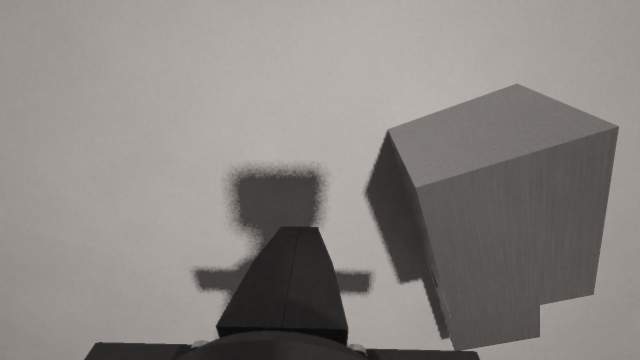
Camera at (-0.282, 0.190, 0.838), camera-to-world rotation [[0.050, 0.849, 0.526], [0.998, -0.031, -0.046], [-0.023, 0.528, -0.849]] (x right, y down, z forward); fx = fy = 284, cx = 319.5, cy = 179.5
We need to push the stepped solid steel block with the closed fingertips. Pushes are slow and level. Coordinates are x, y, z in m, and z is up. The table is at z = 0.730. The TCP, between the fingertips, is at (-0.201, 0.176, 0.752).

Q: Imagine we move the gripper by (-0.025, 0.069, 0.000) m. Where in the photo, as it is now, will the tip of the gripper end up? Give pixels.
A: (489, 180)

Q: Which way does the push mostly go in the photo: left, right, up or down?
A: right

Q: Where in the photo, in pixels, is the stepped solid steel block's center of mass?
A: (483, 237)

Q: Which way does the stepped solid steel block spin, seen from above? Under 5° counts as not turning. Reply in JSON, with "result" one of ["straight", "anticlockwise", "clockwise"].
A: {"result": "clockwise"}

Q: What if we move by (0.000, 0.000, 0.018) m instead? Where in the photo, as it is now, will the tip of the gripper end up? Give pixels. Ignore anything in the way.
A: (296, 273)

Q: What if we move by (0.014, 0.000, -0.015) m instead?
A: (305, 238)

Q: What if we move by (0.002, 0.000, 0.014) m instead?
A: (297, 269)

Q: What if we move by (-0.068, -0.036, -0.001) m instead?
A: (155, 66)

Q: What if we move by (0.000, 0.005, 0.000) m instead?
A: (311, 237)

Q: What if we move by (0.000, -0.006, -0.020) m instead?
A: (290, 208)
